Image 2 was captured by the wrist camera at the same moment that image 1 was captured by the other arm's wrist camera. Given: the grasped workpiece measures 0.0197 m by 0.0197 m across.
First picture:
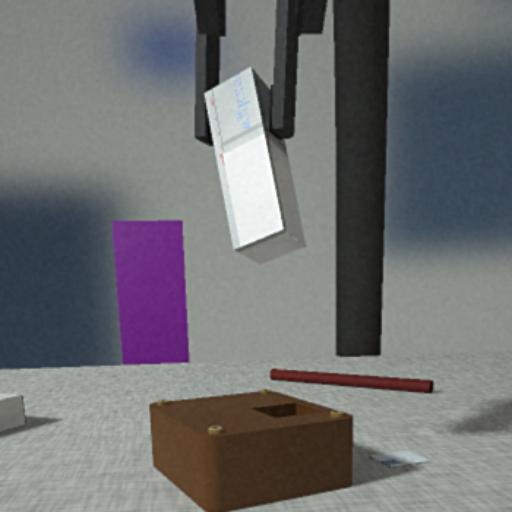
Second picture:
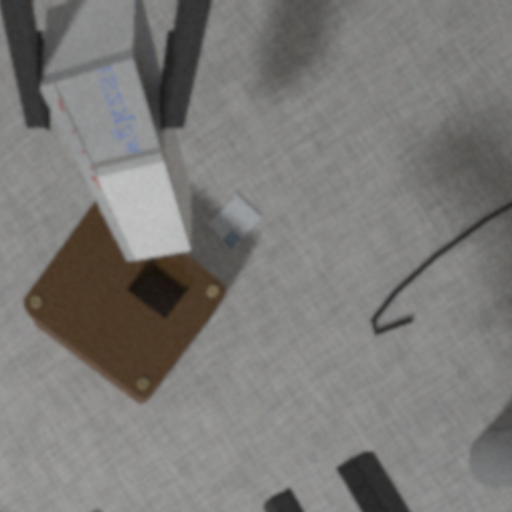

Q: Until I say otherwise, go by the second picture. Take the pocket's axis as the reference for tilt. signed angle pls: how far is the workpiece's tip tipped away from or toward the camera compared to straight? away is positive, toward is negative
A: -11°

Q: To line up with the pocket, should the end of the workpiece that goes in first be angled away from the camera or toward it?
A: away

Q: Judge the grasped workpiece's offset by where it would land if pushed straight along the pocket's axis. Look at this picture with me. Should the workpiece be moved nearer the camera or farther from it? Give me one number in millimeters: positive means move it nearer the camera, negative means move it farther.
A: -3.1 mm

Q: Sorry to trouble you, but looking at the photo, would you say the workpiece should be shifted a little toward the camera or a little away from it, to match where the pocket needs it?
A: away

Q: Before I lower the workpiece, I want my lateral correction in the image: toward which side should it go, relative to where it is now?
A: The right.

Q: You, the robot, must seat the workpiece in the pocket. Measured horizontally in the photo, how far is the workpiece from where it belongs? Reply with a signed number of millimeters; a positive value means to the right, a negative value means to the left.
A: -4.0 mm

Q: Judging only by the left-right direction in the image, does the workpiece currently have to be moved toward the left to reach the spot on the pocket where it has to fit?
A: No

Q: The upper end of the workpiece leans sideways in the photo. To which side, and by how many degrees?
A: Left, 19°

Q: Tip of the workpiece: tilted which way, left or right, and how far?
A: 19° to the right

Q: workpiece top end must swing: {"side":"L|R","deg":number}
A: {"side":"R","deg":19}
